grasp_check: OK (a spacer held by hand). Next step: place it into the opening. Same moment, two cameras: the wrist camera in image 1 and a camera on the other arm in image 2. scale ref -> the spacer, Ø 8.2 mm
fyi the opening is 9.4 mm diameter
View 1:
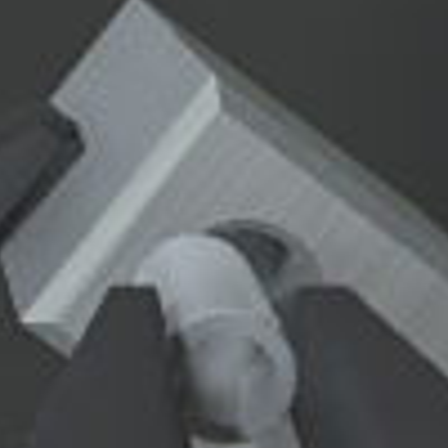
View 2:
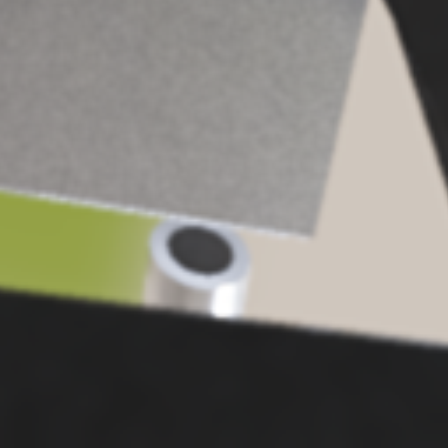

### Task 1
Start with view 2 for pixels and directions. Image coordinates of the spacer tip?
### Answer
[200, 250]
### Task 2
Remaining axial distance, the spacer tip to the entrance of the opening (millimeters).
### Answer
9.8 mm
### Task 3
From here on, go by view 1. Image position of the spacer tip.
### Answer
[194, 295]
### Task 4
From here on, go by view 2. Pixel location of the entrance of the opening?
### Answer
[152, 129]
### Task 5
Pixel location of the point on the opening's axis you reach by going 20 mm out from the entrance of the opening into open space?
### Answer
[115, 330]
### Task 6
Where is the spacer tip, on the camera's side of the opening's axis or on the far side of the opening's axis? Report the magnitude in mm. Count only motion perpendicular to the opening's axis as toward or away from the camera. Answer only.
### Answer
0.1 mm to the camera's side
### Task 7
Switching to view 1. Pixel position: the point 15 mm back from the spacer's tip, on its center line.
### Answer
[218, 353]
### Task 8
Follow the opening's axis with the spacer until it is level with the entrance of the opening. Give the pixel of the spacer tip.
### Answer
[174, 262]
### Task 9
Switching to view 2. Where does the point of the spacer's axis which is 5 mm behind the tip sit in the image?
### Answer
[192, 301]
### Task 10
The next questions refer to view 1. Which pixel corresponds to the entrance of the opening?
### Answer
[245, 297]
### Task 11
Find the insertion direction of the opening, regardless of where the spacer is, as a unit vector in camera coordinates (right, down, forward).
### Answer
[0.00, -0.09, 1.00]
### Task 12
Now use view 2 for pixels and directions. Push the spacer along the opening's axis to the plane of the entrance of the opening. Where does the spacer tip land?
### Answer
[220, 148]
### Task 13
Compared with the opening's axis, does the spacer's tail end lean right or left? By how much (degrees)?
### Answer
2.5 degrees right
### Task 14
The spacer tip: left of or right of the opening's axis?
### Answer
Right
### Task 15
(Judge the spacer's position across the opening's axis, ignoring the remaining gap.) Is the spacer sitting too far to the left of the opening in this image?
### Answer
No
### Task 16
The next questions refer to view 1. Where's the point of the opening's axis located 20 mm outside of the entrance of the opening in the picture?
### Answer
[296, 373]
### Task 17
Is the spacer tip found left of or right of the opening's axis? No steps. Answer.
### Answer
Left
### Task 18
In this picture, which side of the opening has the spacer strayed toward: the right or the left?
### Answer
It has strayed toward the left.
